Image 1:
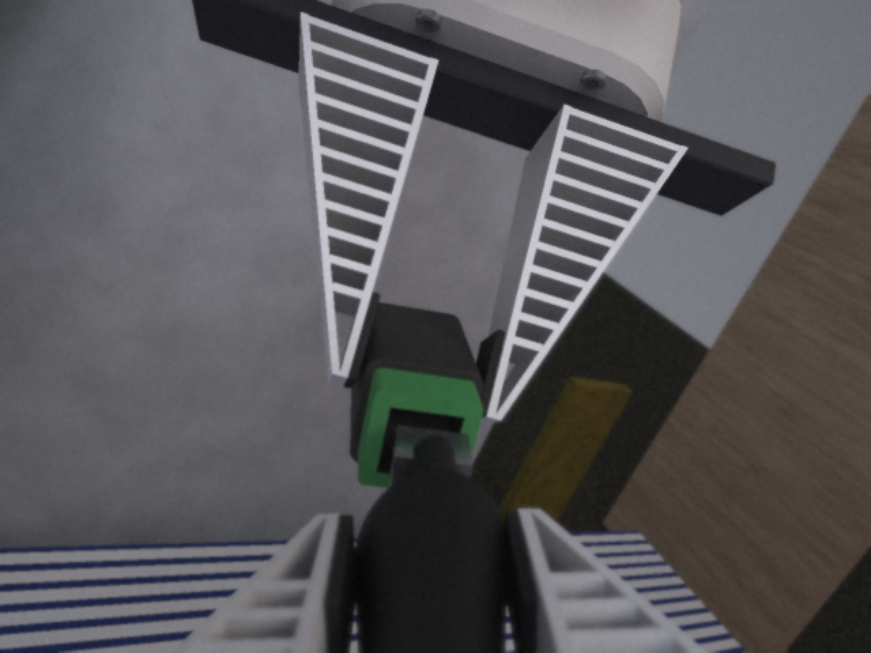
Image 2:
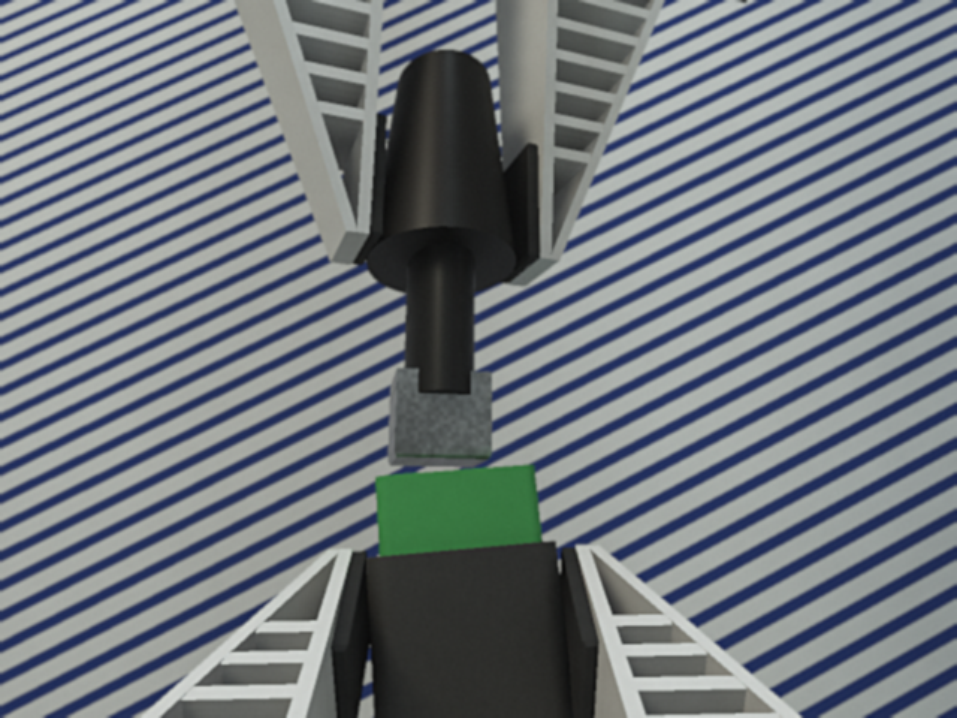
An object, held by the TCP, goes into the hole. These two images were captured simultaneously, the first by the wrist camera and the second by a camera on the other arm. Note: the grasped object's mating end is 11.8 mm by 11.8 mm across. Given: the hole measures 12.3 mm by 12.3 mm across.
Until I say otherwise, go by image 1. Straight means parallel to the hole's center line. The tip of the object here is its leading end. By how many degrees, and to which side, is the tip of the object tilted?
4° to the right
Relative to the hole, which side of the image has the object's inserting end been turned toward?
Right
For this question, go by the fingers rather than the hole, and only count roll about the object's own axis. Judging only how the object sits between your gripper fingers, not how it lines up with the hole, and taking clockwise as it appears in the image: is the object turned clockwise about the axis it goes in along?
Yes
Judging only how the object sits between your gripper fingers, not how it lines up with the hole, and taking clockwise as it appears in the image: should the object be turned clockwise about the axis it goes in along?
No
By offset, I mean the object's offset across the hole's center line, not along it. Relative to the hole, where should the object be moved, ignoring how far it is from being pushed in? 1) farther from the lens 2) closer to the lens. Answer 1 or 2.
2
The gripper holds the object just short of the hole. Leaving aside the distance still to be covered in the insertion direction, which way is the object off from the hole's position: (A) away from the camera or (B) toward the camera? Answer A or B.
A
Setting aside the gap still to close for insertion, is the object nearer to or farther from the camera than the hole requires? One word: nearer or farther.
farther
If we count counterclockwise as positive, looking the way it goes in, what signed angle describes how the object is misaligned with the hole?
3°
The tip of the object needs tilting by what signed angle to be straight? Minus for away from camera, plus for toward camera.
+4°
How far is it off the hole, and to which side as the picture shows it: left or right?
0.9 mm to the right
